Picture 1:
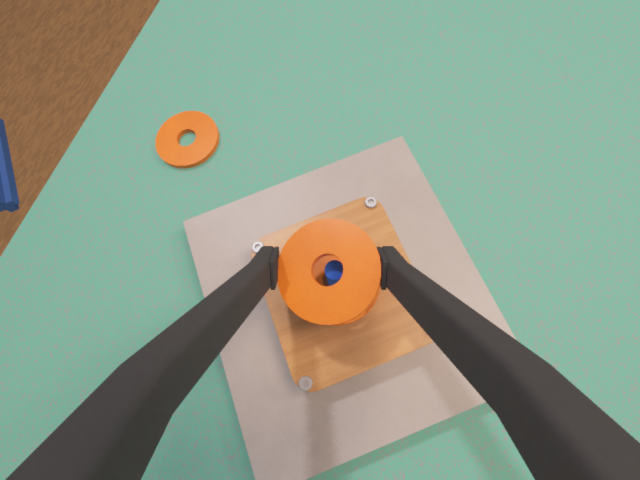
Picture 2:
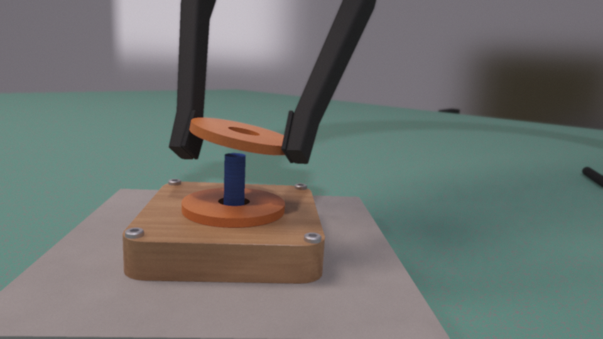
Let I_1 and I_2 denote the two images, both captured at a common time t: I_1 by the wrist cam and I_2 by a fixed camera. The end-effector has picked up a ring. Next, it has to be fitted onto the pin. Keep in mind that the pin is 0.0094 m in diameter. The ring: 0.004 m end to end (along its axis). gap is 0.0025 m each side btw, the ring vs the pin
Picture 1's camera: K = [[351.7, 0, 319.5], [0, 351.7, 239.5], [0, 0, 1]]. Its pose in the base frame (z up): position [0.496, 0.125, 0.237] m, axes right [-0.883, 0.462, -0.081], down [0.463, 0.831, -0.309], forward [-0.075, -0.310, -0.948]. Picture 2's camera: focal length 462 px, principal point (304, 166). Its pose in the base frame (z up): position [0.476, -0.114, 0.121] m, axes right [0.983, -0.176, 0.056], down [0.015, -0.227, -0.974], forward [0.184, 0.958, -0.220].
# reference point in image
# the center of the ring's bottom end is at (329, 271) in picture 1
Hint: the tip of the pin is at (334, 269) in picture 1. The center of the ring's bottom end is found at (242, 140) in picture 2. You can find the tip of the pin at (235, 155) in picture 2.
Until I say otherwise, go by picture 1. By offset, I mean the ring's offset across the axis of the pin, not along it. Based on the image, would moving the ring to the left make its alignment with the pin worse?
Yes
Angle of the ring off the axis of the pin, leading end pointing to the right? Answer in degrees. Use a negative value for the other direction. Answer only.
10
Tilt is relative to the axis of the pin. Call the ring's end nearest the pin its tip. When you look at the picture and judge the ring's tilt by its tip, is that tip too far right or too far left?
The tip is too far right.
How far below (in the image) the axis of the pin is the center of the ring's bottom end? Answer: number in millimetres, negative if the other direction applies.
2.2
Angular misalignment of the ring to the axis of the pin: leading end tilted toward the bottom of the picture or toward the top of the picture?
Up
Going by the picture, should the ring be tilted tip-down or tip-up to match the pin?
tip-down
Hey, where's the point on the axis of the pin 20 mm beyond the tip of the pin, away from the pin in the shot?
(332, 258)
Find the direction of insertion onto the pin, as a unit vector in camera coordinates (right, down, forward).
[0.08, 0.31, 0.95]
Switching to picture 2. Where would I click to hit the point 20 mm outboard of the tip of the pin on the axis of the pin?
(236, 110)
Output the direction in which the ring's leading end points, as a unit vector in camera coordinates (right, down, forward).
[-0.24, 0.95, 0.20]
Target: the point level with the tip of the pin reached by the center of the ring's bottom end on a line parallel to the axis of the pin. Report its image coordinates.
(241, 154)
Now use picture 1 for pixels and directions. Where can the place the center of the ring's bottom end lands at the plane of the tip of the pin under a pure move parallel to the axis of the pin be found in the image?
(329, 274)
